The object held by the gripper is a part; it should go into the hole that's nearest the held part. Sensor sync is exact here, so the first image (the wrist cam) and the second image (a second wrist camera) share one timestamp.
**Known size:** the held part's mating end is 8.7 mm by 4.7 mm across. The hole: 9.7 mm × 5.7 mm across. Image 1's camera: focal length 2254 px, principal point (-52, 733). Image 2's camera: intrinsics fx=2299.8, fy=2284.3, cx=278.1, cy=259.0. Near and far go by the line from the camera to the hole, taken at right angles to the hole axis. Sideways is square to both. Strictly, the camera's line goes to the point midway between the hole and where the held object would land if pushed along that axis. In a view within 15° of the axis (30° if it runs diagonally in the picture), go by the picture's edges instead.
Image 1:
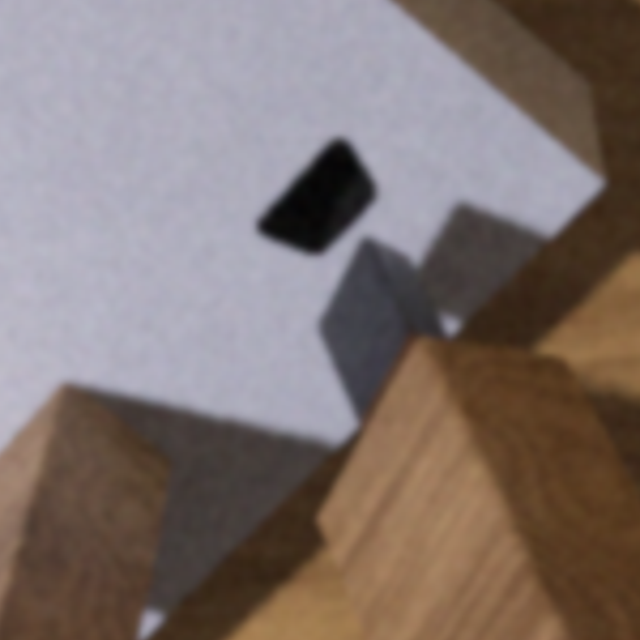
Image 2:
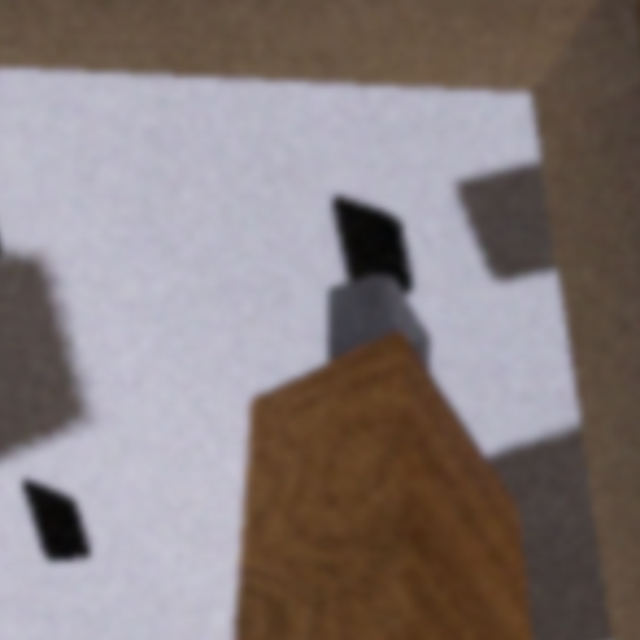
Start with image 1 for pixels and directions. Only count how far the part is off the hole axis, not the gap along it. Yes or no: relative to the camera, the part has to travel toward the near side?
Yes

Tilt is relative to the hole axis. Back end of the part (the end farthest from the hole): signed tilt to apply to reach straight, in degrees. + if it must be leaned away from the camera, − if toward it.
-15.6°

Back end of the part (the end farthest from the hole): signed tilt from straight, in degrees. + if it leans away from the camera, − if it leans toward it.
15.6°

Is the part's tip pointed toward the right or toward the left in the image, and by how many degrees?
Toward the left, 18.8°

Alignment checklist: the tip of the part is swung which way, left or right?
left

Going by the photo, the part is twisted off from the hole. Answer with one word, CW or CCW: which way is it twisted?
CCW
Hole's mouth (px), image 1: (322, 203)
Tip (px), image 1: (366, 285)
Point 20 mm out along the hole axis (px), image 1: (311, 318)
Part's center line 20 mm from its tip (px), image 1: (454, 475)
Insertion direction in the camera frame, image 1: [0.17, -0.57, 0.80]
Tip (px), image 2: (383, 318)
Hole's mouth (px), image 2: (374, 252)
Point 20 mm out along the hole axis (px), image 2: (256, 406)
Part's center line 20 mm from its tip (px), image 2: (386, 486)
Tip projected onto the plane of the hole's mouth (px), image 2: (428, 255)
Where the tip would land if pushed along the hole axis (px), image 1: (368, 239)

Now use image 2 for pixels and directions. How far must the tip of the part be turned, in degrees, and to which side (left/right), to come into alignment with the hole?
18.5 degrees, right

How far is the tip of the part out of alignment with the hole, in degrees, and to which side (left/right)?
18.5 degrees, left

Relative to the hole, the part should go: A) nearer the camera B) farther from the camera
B

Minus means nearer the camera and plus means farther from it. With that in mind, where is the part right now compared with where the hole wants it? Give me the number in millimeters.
-3 mm
